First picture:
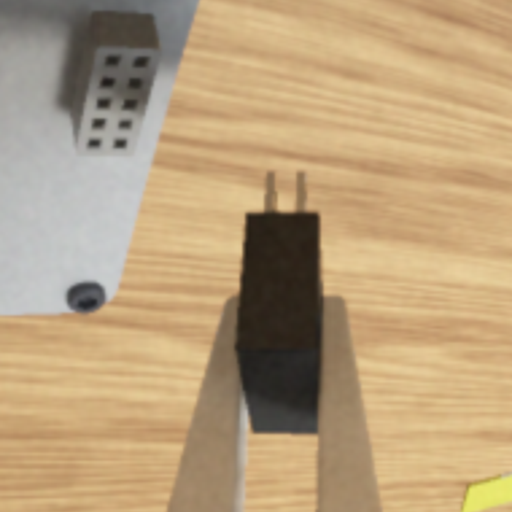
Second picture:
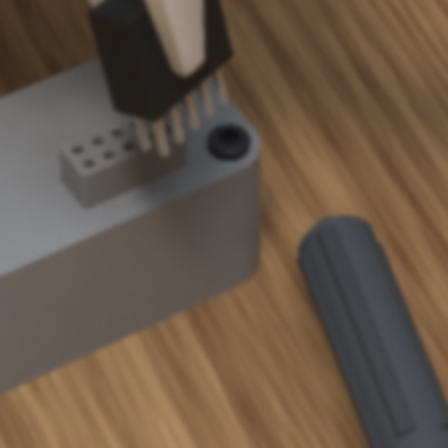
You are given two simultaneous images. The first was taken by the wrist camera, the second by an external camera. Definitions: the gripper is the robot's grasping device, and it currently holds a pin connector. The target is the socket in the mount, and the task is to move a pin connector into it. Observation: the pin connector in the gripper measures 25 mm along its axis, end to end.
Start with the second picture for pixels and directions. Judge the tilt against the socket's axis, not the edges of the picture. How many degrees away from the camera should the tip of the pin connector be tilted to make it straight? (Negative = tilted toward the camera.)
11°

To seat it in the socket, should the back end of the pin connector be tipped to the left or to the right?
right

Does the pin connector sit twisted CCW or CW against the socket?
It sits twisted 21° CCW.

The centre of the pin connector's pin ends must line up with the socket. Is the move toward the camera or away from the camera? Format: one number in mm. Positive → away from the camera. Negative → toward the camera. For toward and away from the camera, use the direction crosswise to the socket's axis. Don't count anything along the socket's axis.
+16.3

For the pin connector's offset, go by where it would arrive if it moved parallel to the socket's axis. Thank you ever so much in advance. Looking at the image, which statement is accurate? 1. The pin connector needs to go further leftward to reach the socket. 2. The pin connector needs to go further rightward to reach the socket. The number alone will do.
1

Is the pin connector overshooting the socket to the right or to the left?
right

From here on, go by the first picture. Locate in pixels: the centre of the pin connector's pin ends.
(289, 212)

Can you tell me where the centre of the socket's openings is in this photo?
(116, 104)

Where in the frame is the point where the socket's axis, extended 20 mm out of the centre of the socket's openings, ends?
(137, 223)

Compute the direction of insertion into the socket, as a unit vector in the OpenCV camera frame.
[-0.27, -0.85, 0.46]

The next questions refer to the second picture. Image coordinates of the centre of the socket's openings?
(122, 138)

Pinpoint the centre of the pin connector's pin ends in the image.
(185, 125)

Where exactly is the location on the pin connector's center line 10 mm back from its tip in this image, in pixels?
(171, 69)

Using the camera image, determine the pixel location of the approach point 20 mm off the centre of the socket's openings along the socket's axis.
(119, 44)

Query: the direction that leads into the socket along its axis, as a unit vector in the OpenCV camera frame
[-0.03, 0.75, 0.67]

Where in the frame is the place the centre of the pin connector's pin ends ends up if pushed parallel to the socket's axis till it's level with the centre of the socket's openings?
(187, 212)

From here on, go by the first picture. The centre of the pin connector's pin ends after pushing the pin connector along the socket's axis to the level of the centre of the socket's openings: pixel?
(257, 108)

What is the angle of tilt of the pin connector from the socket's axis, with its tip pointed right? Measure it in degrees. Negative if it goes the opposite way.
+16

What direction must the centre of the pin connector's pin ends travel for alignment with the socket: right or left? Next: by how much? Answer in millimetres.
left, 17.5 mm

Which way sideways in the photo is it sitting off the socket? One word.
right
